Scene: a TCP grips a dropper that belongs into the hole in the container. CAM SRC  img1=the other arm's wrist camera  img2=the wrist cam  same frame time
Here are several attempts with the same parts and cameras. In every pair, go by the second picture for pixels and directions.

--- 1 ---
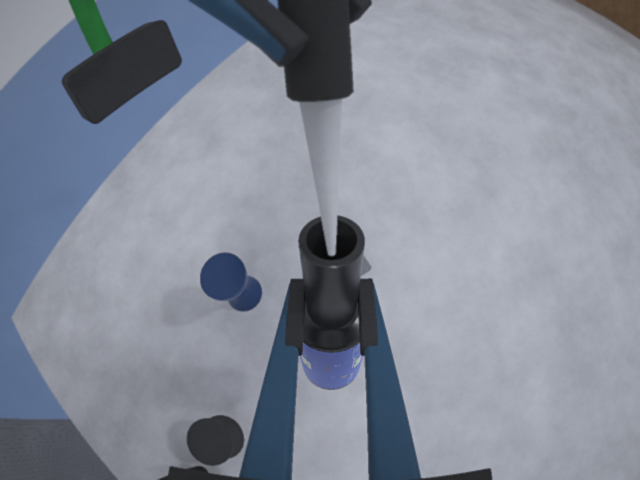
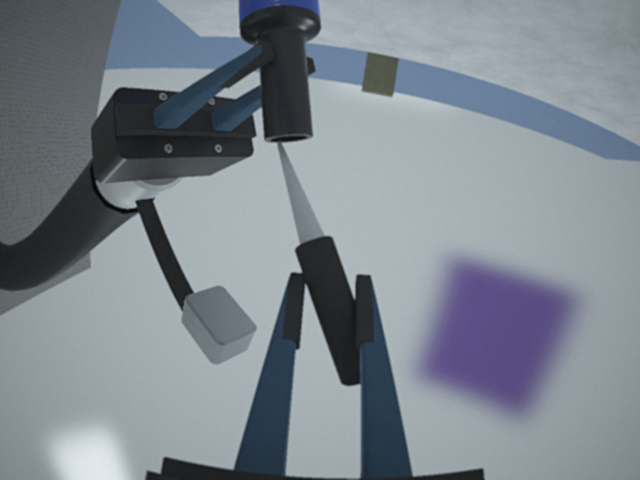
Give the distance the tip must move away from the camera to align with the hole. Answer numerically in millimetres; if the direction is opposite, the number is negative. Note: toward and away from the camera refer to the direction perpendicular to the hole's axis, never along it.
-3.9

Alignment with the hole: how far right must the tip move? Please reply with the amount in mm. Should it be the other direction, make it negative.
4.2
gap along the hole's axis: 0.5 mm

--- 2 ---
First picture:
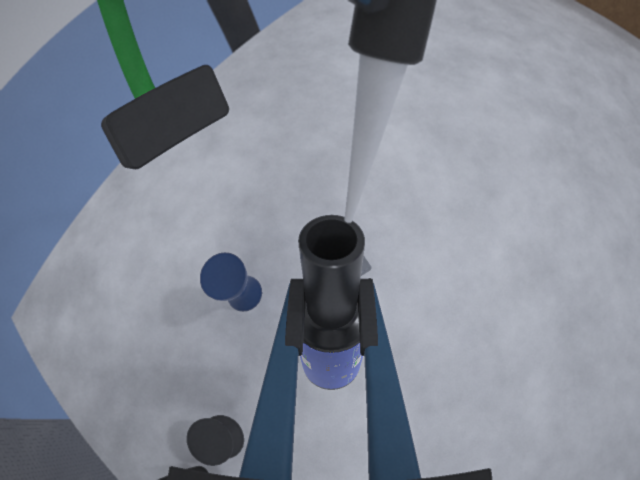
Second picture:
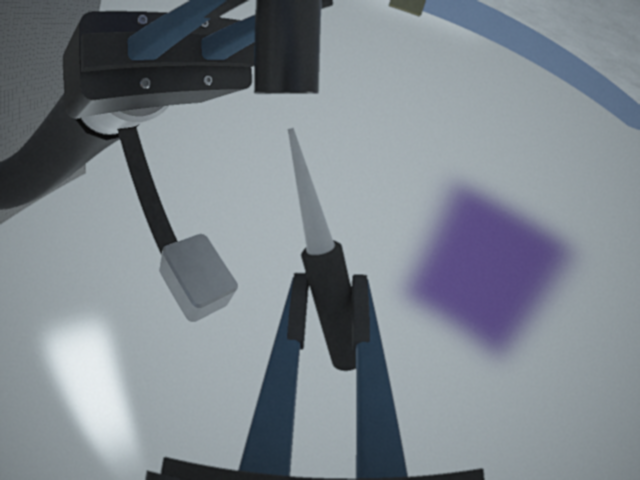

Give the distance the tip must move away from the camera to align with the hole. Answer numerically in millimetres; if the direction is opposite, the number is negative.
-5.0

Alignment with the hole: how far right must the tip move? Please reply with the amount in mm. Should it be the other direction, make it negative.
-1.5
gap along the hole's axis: 11.7 mm

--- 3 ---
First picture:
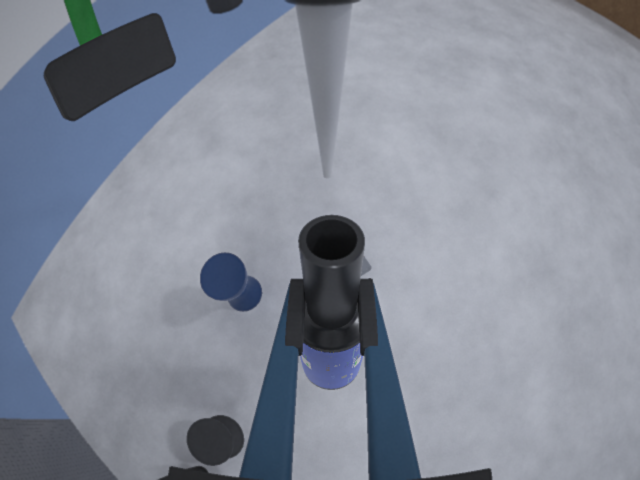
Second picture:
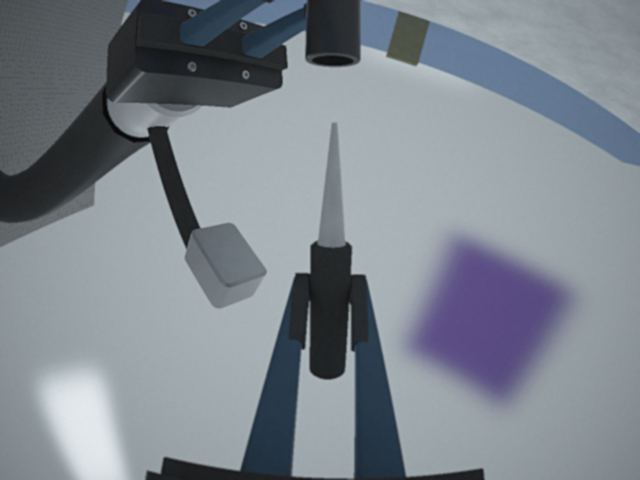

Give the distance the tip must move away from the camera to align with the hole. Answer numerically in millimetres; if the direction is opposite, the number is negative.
2.1

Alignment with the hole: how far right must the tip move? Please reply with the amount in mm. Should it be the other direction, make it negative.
-1.0
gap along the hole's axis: 24.0 mm
